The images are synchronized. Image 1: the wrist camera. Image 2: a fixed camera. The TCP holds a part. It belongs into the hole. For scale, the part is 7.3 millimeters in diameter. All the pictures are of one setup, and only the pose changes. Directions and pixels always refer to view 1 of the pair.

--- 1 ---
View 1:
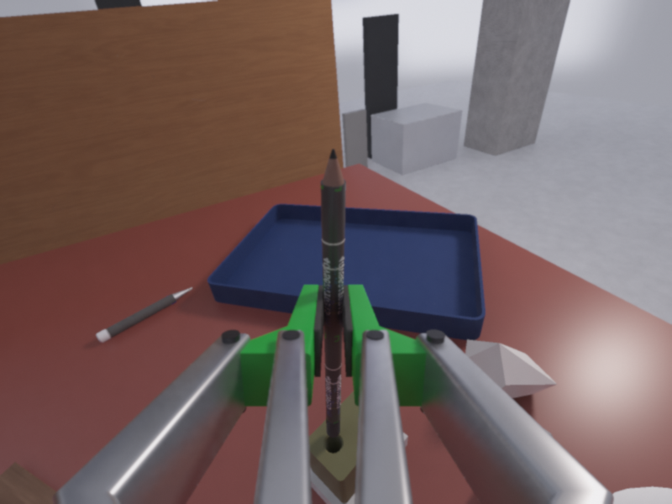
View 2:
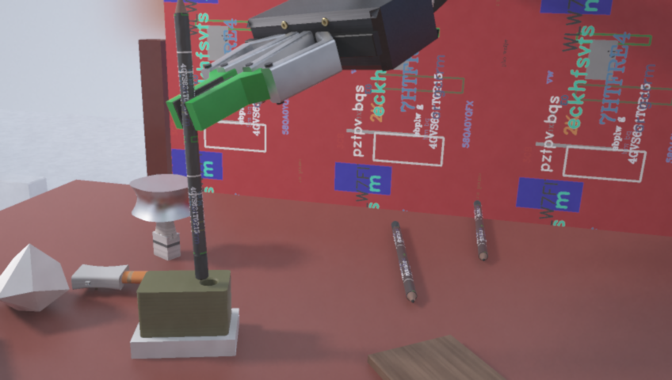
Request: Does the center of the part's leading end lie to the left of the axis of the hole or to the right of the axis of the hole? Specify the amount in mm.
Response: Right, 1.0 mm
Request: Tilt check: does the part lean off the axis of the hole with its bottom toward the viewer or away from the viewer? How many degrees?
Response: Away, 2 deg
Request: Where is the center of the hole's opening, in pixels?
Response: (333, 443)

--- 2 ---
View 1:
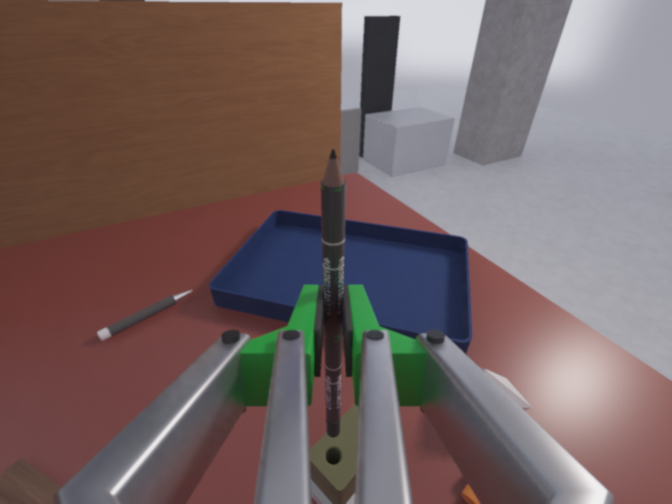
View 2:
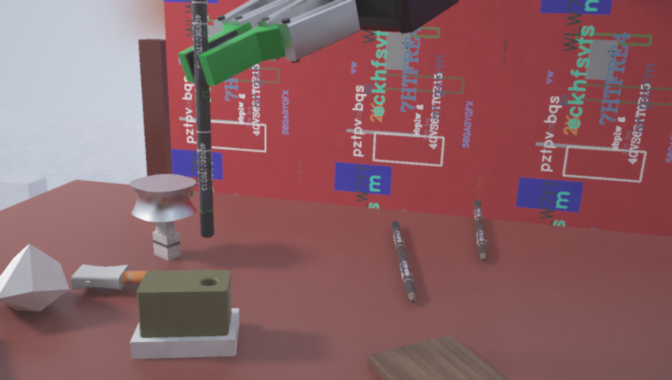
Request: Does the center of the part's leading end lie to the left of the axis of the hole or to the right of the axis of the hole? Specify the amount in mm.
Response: 0.0 mm
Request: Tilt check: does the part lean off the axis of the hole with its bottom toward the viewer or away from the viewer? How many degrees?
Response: 0 deg
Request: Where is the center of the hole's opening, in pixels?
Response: (333, 455)

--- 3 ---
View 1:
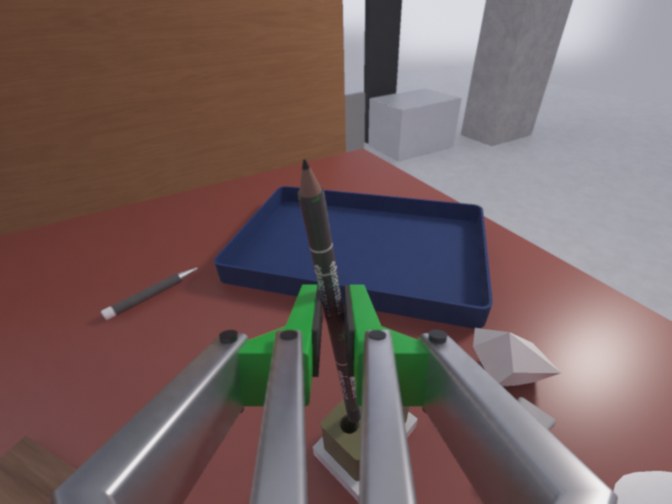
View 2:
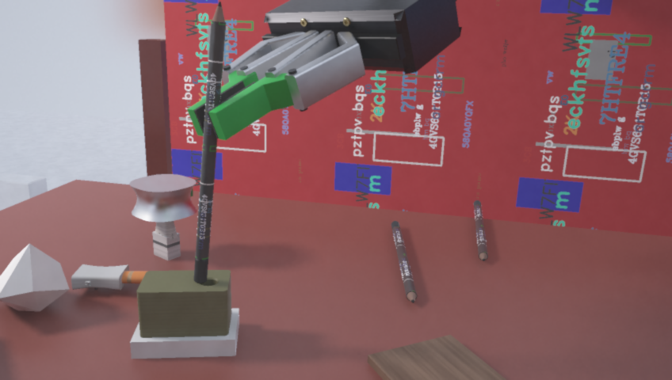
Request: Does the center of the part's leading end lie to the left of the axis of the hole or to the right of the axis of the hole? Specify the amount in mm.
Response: Right, 2.9 mm
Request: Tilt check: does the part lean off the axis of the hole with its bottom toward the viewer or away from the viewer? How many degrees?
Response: Away, 3 deg
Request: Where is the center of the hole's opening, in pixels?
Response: (349, 424)

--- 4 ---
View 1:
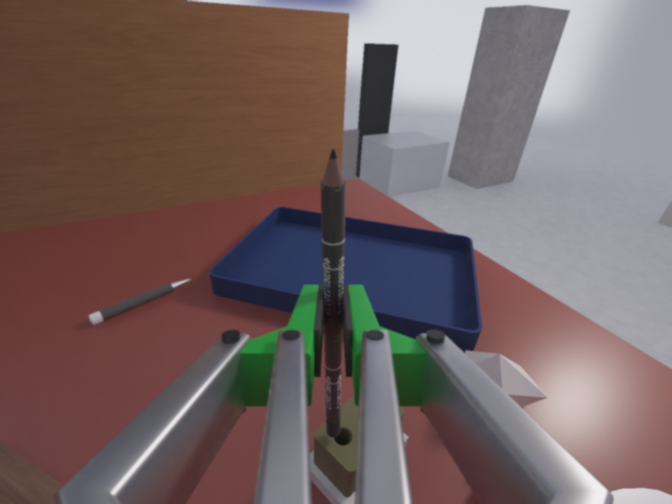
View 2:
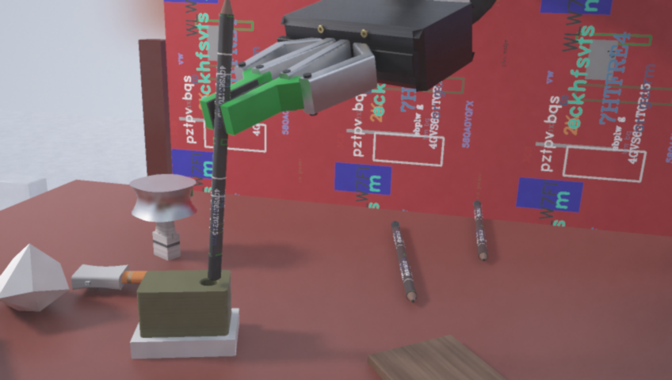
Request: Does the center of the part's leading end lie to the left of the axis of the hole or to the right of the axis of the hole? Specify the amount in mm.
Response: Left, 5.1 mm
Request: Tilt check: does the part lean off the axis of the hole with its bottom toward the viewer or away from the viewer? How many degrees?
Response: Away, 4 deg
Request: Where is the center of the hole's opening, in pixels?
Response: (342, 436)

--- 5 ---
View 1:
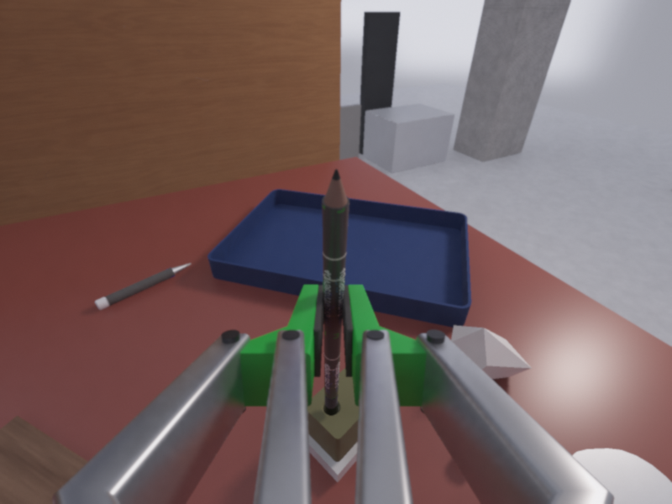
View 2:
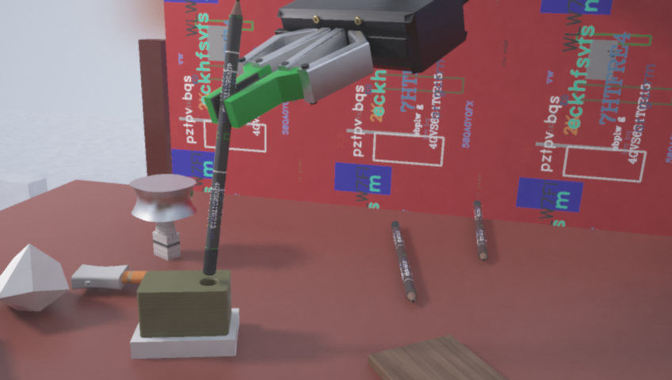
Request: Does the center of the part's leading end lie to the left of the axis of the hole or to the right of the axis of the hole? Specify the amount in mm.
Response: Left, 0.1 mm
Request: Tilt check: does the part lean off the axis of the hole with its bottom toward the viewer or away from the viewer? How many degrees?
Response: Away, 10 deg
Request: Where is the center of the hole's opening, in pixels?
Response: (331, 407)
